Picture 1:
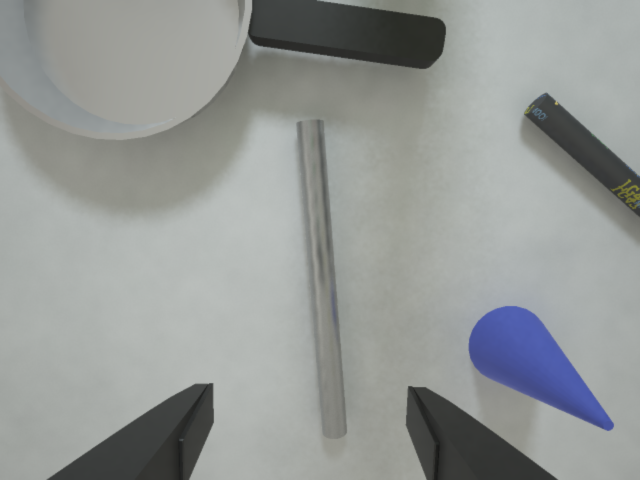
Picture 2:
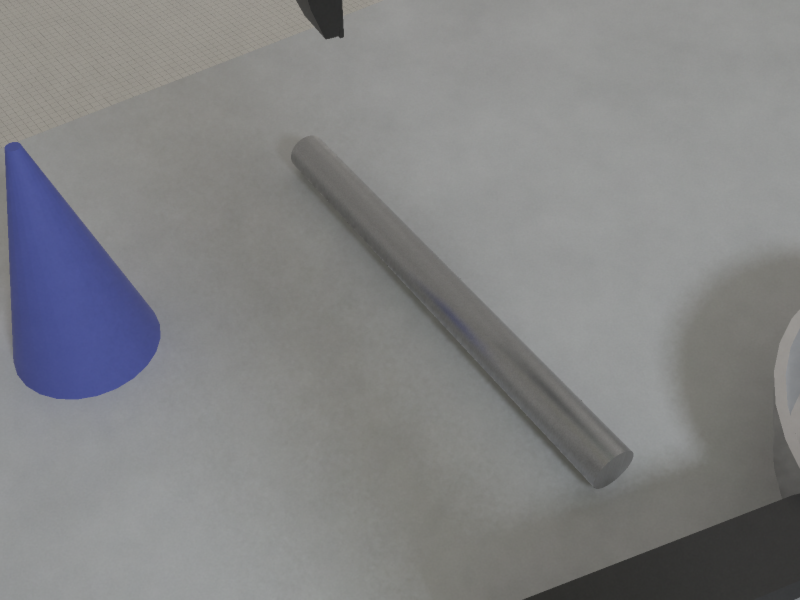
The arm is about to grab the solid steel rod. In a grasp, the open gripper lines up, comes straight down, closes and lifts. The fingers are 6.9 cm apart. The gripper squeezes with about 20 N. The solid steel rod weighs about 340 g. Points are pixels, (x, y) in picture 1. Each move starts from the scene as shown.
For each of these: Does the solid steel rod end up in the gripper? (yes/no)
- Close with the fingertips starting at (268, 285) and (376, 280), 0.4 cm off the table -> yes
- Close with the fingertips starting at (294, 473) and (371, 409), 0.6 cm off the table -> no
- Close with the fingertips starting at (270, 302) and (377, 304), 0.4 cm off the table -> yes
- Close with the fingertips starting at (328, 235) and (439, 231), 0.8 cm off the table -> no
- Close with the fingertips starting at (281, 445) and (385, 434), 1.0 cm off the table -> no
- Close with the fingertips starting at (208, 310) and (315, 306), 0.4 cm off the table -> no
